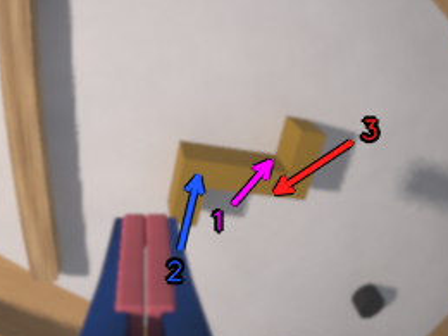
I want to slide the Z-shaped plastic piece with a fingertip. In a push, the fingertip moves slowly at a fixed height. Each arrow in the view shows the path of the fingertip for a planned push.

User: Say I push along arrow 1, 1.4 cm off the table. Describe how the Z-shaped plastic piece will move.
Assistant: It slides, and turns counterclockwise by about 10° (seen from above).
